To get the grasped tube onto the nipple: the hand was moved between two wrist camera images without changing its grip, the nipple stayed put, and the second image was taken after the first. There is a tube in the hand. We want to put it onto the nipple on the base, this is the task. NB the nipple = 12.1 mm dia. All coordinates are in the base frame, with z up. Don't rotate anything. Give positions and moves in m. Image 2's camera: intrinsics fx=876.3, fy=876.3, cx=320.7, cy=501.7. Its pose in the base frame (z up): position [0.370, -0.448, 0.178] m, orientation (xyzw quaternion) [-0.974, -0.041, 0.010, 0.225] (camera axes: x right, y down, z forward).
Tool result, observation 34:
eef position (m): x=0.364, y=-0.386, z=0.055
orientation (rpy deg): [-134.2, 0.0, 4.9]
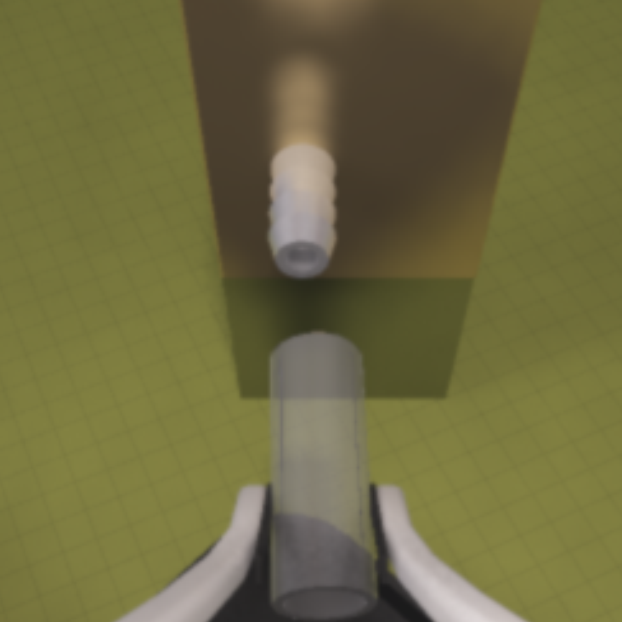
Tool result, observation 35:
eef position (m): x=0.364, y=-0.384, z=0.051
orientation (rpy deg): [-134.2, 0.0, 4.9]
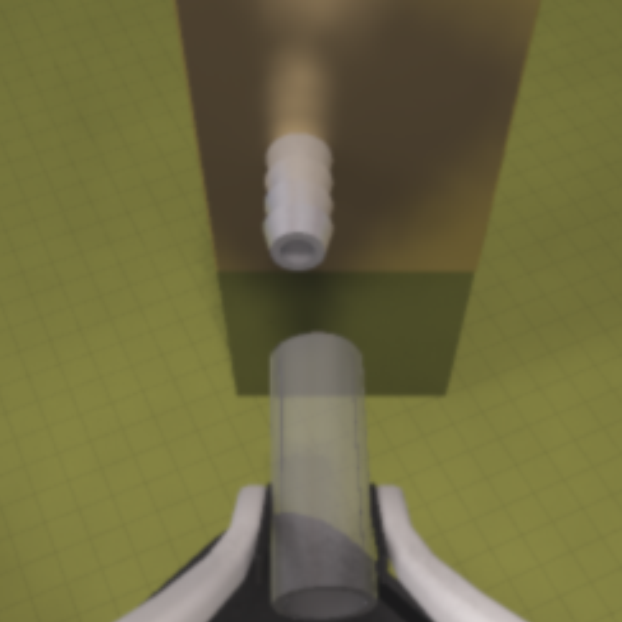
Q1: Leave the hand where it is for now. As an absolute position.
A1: x=0.364, y=-0.384, z=0.051
